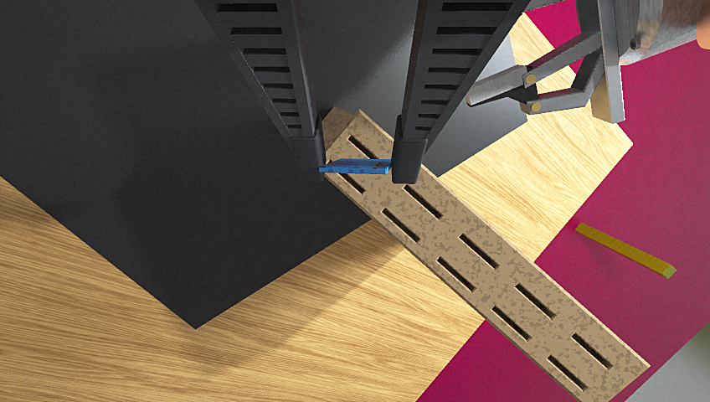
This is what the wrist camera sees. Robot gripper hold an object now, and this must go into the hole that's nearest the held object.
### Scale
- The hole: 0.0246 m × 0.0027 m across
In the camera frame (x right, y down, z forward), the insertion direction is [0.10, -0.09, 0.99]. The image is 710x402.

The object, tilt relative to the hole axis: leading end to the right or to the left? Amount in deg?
Right, 7°
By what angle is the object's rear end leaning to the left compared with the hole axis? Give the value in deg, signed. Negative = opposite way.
7
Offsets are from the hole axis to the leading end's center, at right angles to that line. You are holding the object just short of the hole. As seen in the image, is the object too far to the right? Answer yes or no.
Yes
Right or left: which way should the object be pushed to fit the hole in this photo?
It should be pushed to the left.
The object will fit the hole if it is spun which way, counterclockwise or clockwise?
clockwise
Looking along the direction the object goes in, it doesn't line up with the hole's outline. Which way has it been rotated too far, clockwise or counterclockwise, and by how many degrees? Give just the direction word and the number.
counterclockwise 40
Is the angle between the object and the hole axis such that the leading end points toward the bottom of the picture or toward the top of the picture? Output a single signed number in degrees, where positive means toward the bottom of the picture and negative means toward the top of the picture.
-8
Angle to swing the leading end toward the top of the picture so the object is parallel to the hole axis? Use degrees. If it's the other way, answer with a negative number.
-8
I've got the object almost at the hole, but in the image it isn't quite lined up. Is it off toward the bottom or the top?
bottom
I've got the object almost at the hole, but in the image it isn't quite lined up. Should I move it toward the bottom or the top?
top
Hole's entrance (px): x=366, y=152
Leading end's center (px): x=366, y=161
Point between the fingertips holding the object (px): x=358, y=170
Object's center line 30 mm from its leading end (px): x=352, y=169
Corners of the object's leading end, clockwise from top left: x=341, y=158, x=393, y=159, x=393, y=164, x=341, y=162
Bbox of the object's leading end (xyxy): [341, 158, 393, 164]
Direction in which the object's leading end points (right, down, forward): [0.23, -0.23, 0.95]
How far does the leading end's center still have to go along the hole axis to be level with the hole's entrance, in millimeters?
Hard to tell from nearly end-on: about 9 to 25 mm. A side view would help.
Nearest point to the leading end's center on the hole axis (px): x=365, y=149
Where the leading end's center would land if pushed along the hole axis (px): x=368, y=162
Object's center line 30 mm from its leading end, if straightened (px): x=363, y=157
